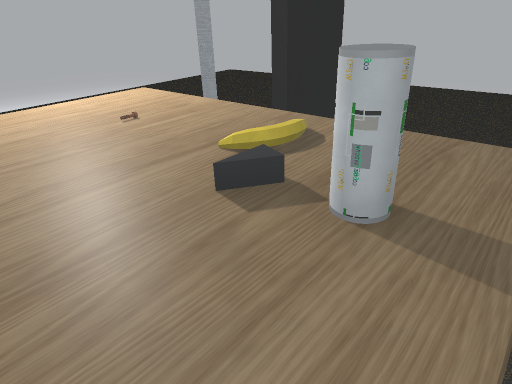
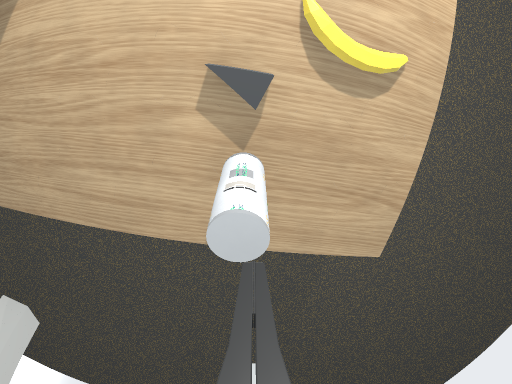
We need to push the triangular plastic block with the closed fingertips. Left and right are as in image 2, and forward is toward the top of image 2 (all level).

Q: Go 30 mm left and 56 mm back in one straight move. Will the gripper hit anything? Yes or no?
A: No
